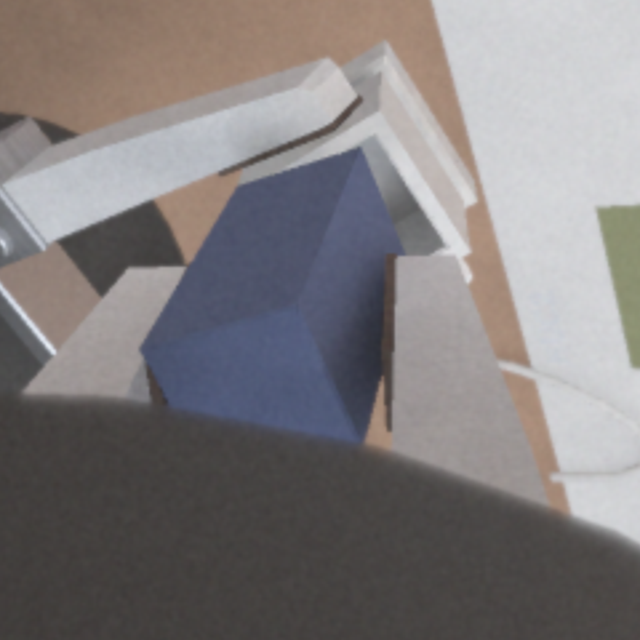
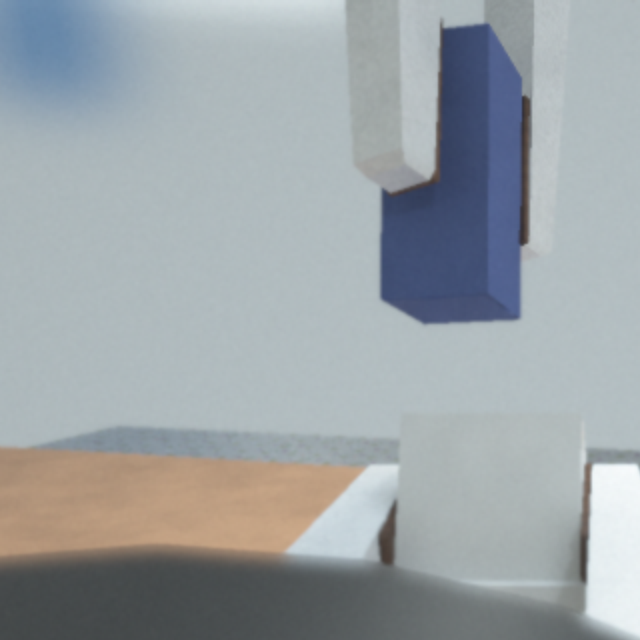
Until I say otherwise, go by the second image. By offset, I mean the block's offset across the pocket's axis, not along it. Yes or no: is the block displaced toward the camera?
No
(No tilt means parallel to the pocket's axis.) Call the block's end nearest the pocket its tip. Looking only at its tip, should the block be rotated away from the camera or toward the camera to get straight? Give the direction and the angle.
Toward the camera, 8°
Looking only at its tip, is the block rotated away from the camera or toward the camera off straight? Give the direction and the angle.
Away from the camera, 8°
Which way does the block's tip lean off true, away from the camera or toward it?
Away
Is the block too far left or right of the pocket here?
left
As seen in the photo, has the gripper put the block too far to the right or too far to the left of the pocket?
It has put it too far to the left.
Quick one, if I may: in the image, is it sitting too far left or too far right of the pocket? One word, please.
left
